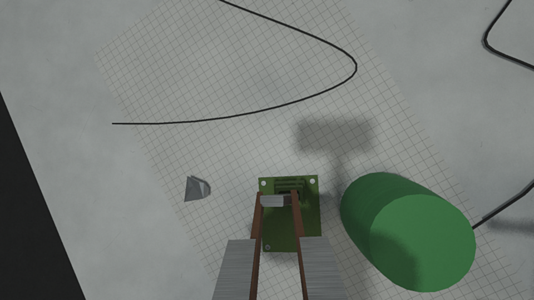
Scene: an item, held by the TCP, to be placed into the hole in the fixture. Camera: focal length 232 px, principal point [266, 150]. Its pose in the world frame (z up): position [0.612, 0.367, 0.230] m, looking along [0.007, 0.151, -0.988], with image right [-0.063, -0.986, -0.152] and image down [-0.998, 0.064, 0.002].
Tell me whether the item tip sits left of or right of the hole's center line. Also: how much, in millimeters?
right, 1 mm
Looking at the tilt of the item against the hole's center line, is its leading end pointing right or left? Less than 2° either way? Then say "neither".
right
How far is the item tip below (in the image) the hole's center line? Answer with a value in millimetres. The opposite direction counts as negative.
1
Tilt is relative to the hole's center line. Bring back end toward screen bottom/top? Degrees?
Toward screen bottom, 9°
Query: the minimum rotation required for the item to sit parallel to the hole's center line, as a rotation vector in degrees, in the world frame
[9, -10, 0]
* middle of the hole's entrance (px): [289, 196]
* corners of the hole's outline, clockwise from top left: [278, 190], [299, 190], [299, 201], [279, 201]
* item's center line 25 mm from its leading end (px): [282, 199]
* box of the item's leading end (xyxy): [280, 193, 298, 202]
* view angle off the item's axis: 13°
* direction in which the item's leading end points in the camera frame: [0.31, 0.16, 0.94]
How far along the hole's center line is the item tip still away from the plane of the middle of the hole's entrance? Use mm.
Hard to tell from nearly end-on: roughly 0 to 19 mm. A look from the side would help.
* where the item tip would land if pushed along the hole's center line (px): [289, 197]
